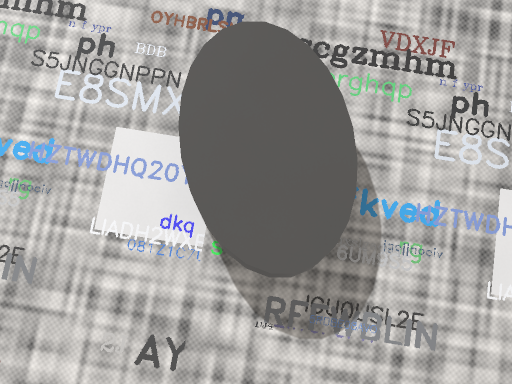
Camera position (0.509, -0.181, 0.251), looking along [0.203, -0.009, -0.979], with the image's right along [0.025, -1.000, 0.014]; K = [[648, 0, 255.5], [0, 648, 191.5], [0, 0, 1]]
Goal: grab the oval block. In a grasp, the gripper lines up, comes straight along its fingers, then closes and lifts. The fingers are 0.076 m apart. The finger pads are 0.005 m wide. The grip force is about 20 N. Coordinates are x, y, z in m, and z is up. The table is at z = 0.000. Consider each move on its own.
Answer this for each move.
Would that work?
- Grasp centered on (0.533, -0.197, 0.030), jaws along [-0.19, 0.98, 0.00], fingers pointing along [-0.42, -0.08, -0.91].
No.
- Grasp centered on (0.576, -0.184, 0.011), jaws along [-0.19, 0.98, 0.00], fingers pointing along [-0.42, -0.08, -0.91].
Yes.
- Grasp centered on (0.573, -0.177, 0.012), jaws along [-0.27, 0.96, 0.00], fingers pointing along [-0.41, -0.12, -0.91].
No.
